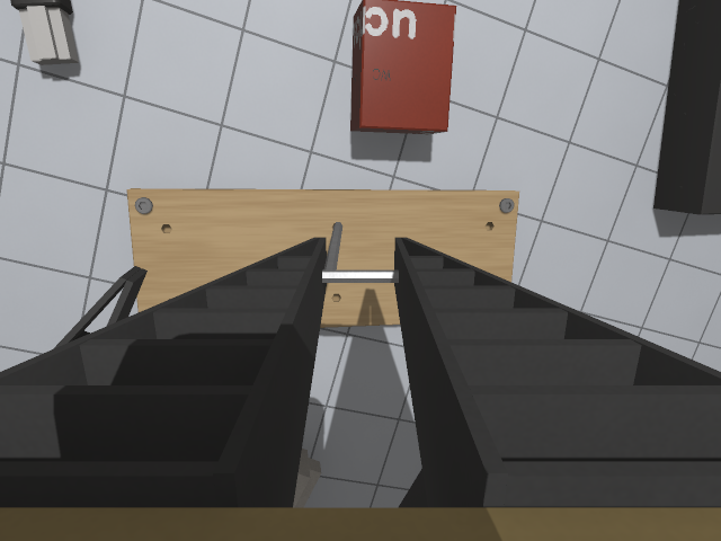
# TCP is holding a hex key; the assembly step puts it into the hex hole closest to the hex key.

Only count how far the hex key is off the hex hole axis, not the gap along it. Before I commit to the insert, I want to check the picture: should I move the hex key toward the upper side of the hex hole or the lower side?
Move it toward the lower side in the picture.

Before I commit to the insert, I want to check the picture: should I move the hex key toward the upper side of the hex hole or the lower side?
Move it toward the lower side in the picture.

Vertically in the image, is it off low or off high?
High

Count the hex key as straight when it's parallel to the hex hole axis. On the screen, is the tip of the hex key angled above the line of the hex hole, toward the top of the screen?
Yes

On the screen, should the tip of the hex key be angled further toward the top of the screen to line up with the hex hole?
No

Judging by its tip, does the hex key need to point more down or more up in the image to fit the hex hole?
down

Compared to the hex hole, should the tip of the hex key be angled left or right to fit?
Left.

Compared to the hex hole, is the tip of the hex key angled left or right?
Right.

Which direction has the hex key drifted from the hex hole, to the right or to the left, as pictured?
It has drifted to the left.

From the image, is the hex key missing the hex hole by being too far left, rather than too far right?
Yes

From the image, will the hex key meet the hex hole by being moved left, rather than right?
No
